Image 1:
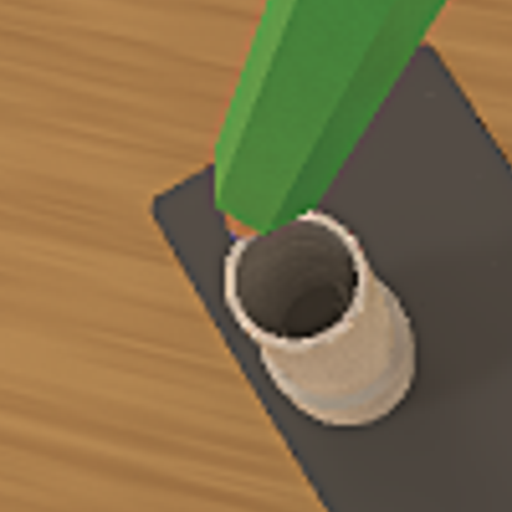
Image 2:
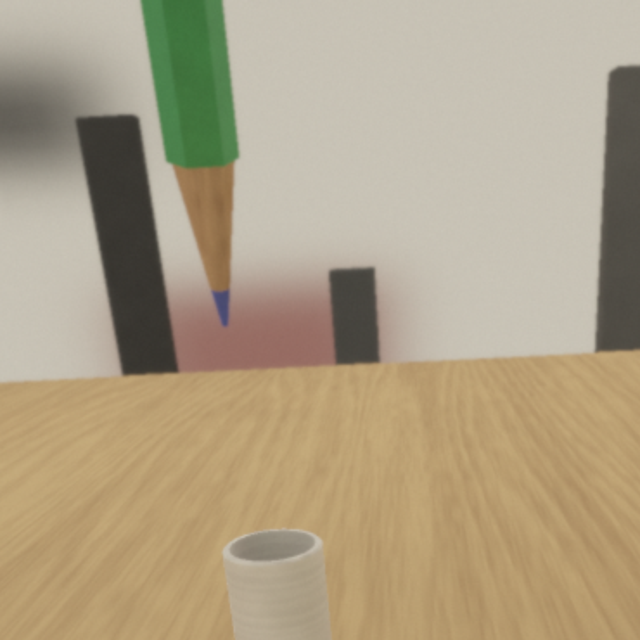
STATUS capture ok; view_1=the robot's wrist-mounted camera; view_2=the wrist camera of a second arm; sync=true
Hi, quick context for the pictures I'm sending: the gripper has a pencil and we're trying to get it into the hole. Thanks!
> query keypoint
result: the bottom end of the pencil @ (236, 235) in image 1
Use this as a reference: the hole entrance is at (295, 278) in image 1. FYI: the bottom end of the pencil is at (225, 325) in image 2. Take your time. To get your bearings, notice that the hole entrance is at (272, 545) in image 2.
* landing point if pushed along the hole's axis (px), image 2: (253, 545)
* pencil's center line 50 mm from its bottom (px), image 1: (300, 105)
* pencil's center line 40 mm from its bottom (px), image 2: (187, 40)
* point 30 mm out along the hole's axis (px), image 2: (253, 382)
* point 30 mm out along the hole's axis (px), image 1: (261, 225)
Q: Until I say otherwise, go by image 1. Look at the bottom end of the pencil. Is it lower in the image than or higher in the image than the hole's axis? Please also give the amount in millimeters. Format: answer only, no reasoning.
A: lower, 3 mm
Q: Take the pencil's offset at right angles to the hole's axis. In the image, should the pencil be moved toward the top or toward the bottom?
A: Top
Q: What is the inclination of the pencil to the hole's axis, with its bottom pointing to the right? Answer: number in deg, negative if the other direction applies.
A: -15
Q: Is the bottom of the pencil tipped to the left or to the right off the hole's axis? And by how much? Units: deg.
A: left, 15°
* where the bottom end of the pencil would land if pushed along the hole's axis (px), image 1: (286, 304)
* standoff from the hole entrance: 39 mm
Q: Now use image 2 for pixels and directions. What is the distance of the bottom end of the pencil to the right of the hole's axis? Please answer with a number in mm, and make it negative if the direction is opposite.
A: -3
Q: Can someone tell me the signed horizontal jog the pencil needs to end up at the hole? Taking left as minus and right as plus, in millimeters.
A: +3 mm
